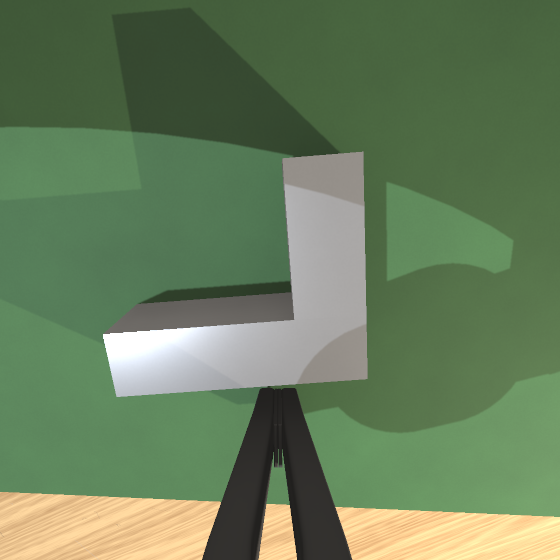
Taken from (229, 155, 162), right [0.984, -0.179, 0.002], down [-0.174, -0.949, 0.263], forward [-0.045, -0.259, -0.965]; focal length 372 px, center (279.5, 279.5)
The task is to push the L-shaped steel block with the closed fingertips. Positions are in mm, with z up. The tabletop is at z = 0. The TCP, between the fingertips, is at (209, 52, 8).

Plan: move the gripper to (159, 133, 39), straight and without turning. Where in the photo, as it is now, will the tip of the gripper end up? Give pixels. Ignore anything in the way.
(89, 281)

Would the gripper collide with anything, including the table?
Yes
